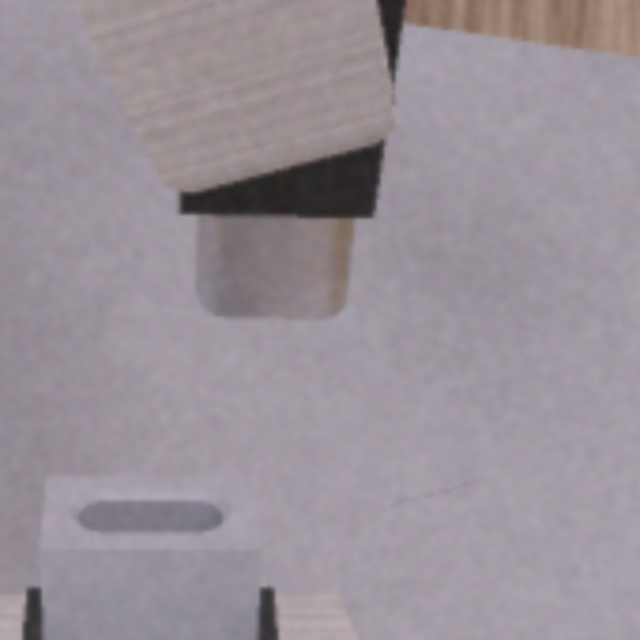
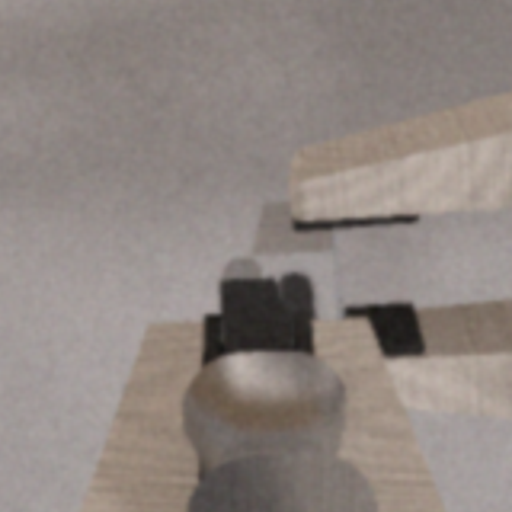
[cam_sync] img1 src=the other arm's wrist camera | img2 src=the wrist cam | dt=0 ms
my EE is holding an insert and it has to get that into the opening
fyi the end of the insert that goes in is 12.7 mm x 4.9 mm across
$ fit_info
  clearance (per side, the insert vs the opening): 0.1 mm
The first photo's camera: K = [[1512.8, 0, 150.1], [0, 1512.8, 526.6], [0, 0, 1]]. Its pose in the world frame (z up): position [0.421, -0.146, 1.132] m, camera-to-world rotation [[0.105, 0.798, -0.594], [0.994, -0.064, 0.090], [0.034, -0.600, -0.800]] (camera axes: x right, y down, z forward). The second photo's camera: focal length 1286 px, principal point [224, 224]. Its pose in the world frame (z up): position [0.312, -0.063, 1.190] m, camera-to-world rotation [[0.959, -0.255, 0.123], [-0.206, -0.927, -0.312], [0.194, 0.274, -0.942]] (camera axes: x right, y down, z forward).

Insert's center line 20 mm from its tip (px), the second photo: [253, 375]
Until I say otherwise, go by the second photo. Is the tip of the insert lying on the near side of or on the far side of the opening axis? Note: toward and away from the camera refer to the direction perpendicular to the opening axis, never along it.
Near side
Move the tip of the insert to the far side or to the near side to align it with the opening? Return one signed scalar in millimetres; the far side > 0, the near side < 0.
8.7
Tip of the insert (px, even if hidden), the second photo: [243, 302]
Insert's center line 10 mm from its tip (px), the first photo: [276, 198]
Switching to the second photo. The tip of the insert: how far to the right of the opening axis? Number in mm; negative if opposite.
-7.3
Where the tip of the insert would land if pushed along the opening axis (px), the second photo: [255, 250]
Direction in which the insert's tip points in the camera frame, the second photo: [-0.05, -0.34, 0.94]
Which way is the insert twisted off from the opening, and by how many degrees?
Clockwise, 4°
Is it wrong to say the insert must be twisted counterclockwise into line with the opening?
No
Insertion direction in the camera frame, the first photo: [0.00, 0.81, 0.58]
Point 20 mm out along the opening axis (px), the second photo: [287, 381]
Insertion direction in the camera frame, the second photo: [0.11, -0.34, 0.93]
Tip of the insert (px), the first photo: [272, 302]
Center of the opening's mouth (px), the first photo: [150, 511]
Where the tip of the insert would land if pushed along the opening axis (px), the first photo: [262, 480]
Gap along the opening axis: 18.0 mm
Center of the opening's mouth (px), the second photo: [296, 316]
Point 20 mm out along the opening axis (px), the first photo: [150, 307]
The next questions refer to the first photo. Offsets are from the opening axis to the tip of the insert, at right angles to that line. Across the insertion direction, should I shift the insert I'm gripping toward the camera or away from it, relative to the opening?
I should shift it toward the camera.
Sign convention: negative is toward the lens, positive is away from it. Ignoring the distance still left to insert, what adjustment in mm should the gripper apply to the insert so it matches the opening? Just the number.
-5.3
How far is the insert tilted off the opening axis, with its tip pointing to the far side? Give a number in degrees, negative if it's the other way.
9
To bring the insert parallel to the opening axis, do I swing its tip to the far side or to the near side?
Near side
